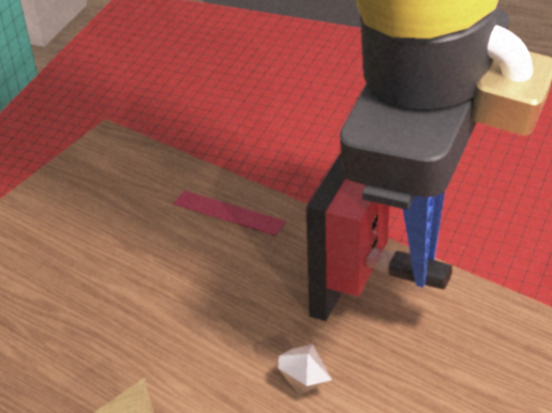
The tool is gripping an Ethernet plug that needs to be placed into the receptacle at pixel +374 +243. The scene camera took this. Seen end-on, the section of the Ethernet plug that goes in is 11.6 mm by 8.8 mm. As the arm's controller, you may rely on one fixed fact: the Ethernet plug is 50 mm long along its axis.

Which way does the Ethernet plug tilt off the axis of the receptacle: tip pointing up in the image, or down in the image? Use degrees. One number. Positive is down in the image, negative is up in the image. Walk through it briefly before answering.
Tip at (370, 256)
30 mm back along its center line: (416, 269)
If it were straight, that would be at (417, 268)
The difference has a component of 0.3 px down in the image
At about 1.65 px/mm, that's 0.3 / 1.65 = 0.2 mm
Its tail end leans asin(0.2 / 30) = 0° that way
Answer: 0
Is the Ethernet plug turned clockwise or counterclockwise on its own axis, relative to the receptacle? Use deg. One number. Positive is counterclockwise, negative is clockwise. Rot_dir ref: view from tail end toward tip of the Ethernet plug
6
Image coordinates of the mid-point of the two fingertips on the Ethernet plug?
(425, 274)
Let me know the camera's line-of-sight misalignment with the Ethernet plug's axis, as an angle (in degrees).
72
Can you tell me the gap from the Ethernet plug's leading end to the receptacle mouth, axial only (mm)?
2.4
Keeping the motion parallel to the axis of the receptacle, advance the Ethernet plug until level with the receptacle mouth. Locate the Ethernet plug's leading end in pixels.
(366, 255)
